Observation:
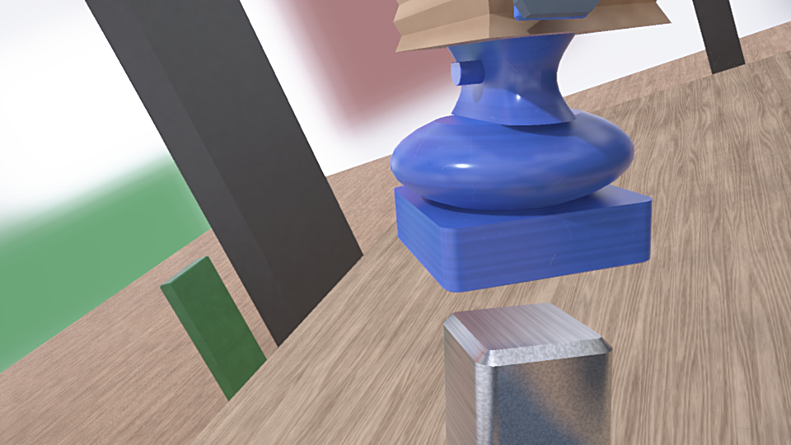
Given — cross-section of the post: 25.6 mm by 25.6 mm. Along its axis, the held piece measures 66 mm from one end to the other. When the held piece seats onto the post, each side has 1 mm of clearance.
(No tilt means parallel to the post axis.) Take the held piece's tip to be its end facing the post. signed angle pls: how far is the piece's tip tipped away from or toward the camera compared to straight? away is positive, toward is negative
+5°
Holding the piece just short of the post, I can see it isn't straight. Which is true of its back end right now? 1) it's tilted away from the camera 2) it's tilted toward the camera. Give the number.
2
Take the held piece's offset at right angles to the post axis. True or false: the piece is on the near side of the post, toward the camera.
False
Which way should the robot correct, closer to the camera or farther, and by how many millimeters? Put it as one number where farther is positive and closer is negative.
-4.7 mm
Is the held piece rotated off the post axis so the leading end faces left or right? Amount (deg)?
Right, 1°
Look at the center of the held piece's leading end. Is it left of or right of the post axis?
Left
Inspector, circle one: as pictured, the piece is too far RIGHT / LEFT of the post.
Left
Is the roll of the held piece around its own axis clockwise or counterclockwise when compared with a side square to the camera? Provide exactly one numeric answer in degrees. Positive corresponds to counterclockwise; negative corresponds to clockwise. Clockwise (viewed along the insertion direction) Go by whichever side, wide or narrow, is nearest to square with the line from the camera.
+23
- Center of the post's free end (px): (522, 324)
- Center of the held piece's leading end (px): (510, 246)
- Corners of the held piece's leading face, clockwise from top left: (395, 235), (553, 213), (657, 261), (448, 295)
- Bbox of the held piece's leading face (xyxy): [395, 213, 657, 295]
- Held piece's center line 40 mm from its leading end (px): (503, 31)
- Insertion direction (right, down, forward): [0.04, 0.98, 0.17]
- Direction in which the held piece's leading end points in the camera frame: [0.08, 0.96, 0.26]
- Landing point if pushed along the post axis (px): (510, 315)
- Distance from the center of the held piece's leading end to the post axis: 5.2 mm
